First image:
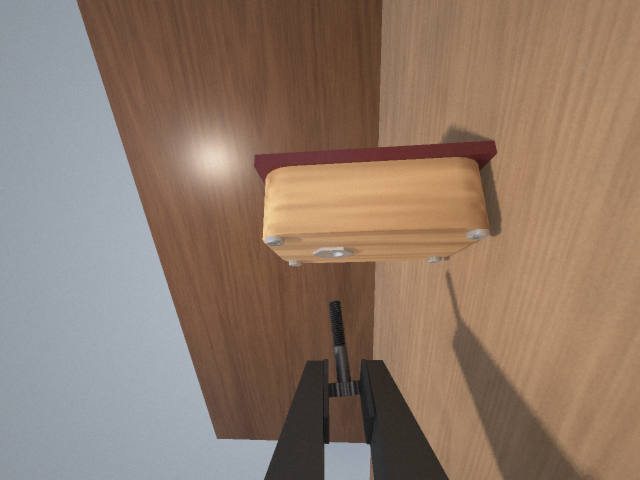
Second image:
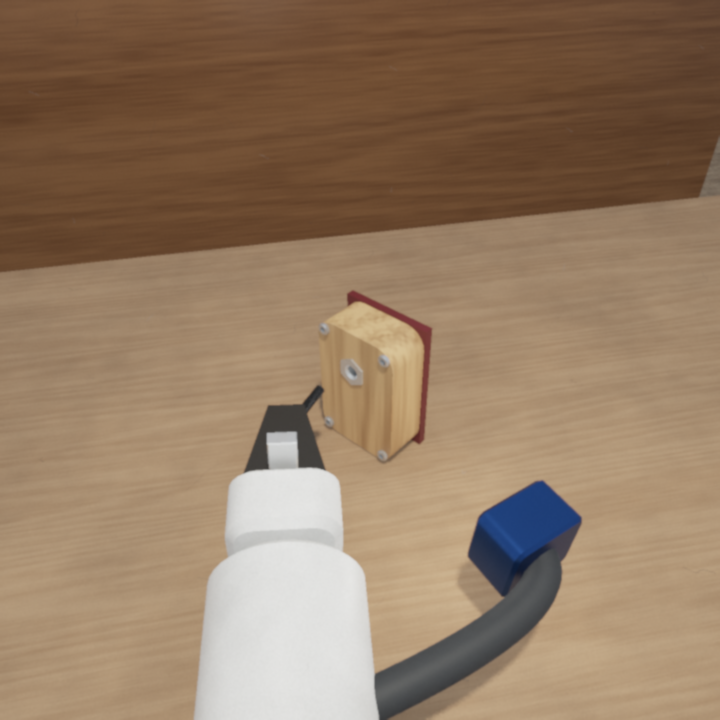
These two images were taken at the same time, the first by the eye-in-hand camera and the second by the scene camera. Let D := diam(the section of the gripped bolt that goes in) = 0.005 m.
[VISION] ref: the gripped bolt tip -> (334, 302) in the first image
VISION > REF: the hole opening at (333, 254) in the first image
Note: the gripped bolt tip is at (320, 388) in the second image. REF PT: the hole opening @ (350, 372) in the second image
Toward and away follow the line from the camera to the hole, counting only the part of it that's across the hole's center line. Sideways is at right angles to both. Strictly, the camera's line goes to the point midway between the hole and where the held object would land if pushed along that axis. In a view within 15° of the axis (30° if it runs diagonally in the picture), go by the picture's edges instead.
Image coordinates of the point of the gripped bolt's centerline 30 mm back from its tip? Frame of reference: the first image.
(345, 387)
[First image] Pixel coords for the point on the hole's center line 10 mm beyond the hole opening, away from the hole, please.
(333, 279)
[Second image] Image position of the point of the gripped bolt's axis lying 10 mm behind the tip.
(309, 402)
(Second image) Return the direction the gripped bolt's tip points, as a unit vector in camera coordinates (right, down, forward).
[0.49, -0.63, 0.60]
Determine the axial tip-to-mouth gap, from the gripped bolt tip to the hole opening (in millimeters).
18.8 mm
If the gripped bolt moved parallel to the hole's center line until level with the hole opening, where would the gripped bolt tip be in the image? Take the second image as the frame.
(346, 370)
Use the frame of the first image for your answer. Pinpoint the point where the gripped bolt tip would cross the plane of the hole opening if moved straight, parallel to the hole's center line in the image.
(333, 256)
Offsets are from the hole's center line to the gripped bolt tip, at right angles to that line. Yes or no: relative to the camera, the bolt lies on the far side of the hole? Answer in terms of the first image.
Yes
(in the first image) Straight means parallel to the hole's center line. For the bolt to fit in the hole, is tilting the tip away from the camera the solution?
No
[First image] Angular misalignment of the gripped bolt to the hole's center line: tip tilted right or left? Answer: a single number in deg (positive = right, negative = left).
-6
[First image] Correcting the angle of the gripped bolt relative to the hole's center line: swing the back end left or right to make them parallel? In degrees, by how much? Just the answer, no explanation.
Left, 6°
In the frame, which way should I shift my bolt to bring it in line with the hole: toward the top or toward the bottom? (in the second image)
bottom
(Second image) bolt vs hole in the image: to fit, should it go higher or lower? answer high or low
low
